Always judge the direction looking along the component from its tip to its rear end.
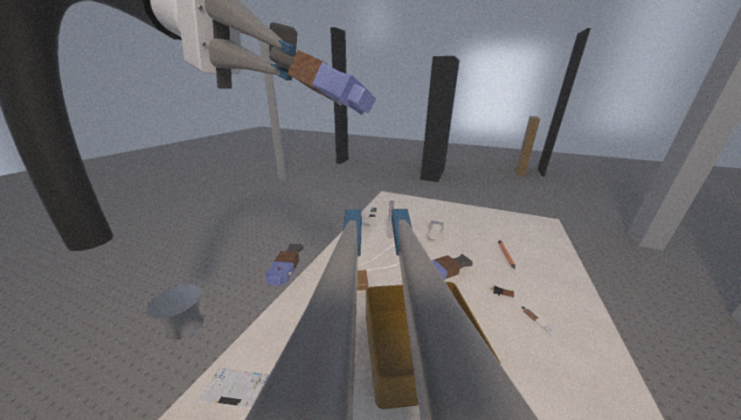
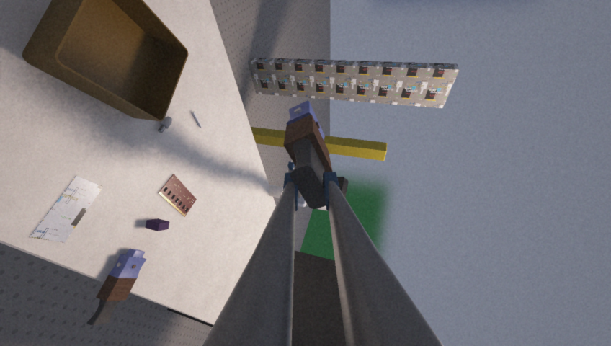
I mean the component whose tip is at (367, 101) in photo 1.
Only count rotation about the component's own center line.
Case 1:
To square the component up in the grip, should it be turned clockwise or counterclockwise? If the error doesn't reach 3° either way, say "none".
Counterclockwise
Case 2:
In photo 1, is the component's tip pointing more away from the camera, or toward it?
Toward
